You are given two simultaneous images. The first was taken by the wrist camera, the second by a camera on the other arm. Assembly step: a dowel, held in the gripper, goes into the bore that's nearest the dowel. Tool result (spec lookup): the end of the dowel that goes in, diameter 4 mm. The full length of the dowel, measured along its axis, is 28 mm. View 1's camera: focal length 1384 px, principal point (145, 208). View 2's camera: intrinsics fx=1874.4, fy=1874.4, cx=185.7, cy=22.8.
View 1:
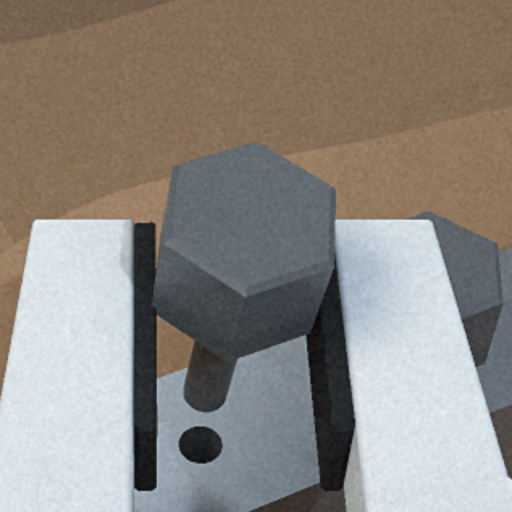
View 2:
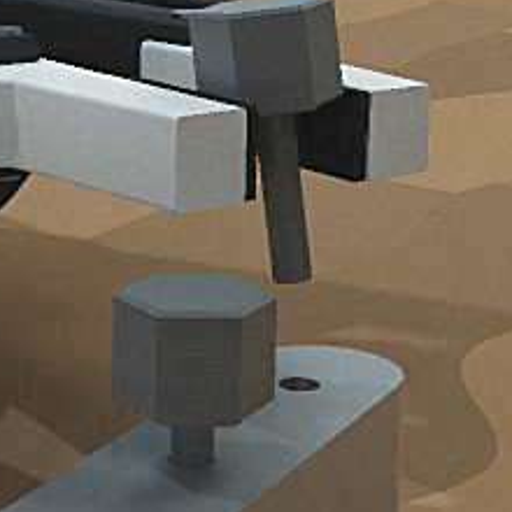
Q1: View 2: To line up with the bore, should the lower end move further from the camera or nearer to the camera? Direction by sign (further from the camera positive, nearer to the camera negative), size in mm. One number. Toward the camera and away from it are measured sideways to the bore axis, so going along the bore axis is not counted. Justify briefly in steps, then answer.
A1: View 2: lower end at (292, 278), bore at (299, 384)
View 1: lower end at (204, 392), bore at (200, 444)
Let g be the gap along the axis, d the offset away from view 2's camera, and s the offset to the right in view 2
s ≈ -1.0 mm
In view 2 it looks 10.5 mm out along the axis: 0.95 g + 0.32 d = 10.5
In view 1 it looks 4.7 mm out along the axis: 0.54 g - 0.66 d + 0.52 s = 4.7
Solving: g = 10.8 mm, d = 0.9 mm
Answer: -0.9
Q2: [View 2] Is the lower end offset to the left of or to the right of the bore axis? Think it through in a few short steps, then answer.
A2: Lower end at (292, 278), bore at (299, 384)
Gap along the axis ≈ 10.7 mm
Pushed straight in, it lands at (289, 380)
Its miss has a component of 9.4 px to the left
Scale that way ≈ 9.83 px/mm
Offset = 9.4 / 9.83 = 1.0 mm
Answer: Left
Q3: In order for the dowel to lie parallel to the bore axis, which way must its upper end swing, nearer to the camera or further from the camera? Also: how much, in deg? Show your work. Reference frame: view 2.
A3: If it were straight, the dowel would be seen about 74° from end-on
It's seen about 76° from end-on
Its upper end leans 76 - 74 = 2° further from the camera, so its lower end points nearer to the camera
Answer: Nearer, 2 deg
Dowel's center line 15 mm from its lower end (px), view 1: (227, 305)
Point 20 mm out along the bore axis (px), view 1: (207, 317)
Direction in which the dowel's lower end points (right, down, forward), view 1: [-0.09, 0.59, 0.80]
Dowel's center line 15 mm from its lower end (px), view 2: (275, 133)
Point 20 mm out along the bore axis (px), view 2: (305, 192)
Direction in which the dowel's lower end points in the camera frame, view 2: [0.12, 0.99, 0.11]
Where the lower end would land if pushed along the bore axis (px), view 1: (201, 456)
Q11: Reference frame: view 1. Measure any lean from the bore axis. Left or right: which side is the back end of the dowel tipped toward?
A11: Right
